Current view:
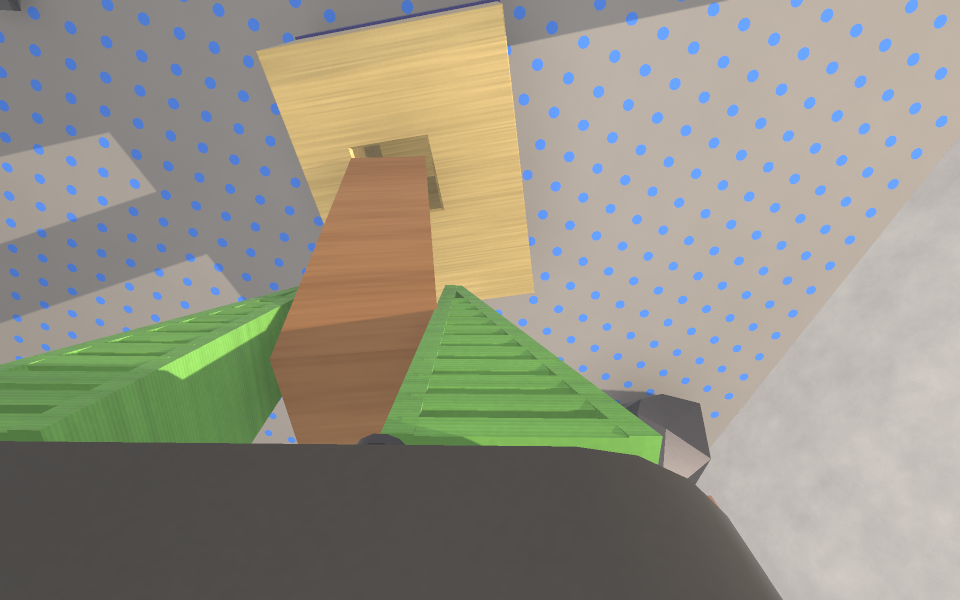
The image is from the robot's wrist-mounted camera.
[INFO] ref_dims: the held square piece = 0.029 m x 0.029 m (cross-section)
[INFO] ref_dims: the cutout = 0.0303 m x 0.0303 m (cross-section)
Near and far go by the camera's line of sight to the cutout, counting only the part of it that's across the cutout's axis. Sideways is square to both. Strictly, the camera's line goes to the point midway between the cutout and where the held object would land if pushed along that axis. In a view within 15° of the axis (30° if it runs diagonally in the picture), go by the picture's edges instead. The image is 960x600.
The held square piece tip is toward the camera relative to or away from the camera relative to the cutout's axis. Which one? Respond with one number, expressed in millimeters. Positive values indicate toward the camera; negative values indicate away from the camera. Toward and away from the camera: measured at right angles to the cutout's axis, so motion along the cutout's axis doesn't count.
-4

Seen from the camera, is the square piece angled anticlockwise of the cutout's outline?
No

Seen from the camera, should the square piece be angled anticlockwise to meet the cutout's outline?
Yes

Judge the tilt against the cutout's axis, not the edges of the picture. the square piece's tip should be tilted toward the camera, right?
yes

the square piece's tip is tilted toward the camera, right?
no

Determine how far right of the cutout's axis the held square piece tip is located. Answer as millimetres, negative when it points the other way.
0

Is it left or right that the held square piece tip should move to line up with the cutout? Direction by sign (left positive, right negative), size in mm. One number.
0

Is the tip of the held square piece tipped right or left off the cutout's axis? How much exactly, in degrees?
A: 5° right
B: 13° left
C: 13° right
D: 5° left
D

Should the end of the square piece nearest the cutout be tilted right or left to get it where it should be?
right

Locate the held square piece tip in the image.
[392, 192]

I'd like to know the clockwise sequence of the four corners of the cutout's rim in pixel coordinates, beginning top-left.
[351, 149], [425, 137], [441, 208], [373, 219]

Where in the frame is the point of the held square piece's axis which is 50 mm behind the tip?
[386, 247]

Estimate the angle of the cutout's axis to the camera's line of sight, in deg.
22°

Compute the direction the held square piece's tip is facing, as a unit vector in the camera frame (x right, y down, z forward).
[-0.12, -0.55, 0.83]

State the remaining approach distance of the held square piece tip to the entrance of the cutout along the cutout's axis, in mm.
4 mm

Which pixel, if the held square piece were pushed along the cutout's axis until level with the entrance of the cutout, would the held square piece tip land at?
[393, 189]

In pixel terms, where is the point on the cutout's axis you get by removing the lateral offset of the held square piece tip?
[396, 183]
